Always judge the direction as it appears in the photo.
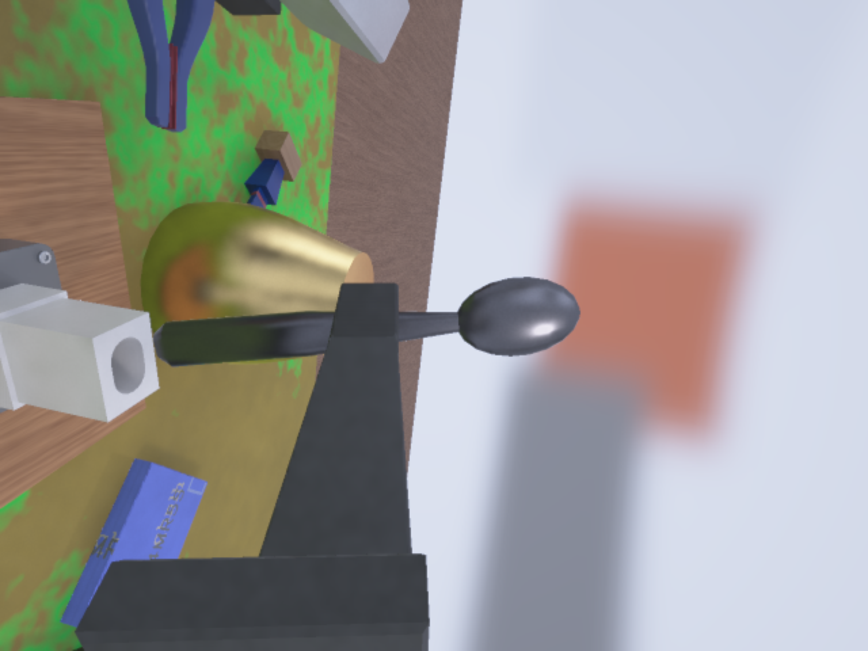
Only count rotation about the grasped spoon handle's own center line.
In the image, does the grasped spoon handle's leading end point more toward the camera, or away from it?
Away
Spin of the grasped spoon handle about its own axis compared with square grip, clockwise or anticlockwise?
Clockwise
